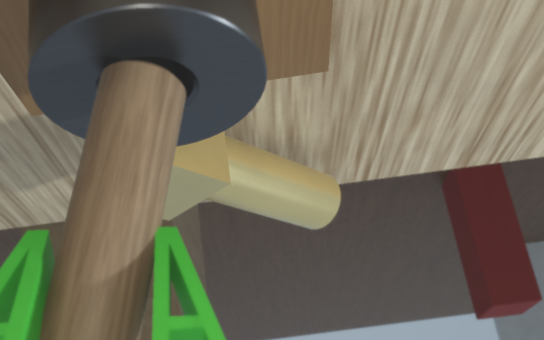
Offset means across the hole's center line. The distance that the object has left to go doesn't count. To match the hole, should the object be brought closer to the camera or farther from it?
Farther

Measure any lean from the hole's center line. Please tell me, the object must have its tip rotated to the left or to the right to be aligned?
To the left.

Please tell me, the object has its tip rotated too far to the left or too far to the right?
Too far to the right.

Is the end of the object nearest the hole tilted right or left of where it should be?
right

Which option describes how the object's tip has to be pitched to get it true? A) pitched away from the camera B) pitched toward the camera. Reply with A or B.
A

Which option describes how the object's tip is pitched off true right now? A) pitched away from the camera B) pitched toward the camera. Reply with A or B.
B
